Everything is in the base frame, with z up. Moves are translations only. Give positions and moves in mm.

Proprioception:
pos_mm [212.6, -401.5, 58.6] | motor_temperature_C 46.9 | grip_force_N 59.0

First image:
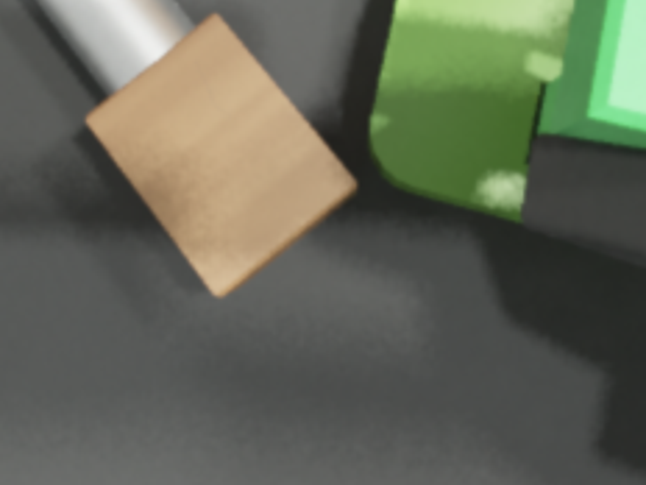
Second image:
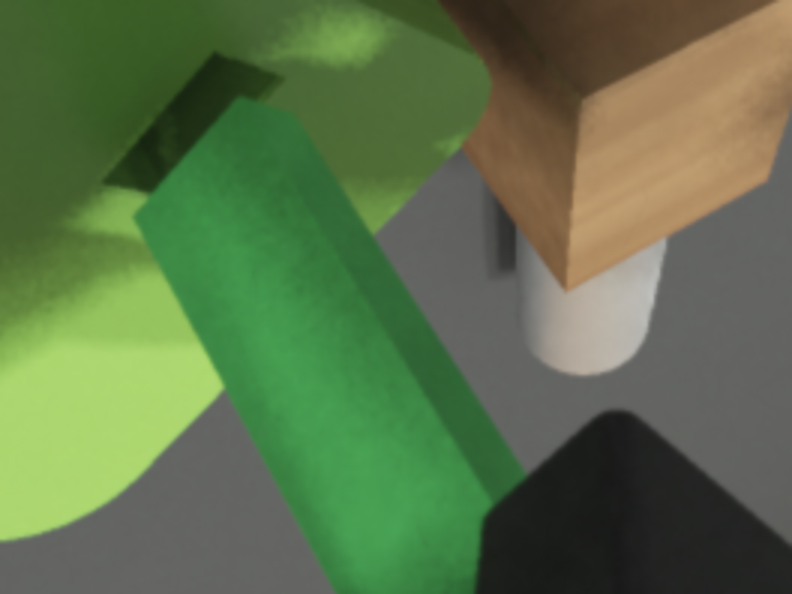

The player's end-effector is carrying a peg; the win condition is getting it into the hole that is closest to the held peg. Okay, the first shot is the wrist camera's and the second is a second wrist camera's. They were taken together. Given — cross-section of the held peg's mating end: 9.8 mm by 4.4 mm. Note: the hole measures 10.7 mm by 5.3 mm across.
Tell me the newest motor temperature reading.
46.9 C

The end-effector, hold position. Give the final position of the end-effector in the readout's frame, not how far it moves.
[212.6, -401.5, 58.6]

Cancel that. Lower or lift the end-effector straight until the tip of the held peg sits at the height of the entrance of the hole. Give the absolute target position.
[212.6, -401.5, 55.9]
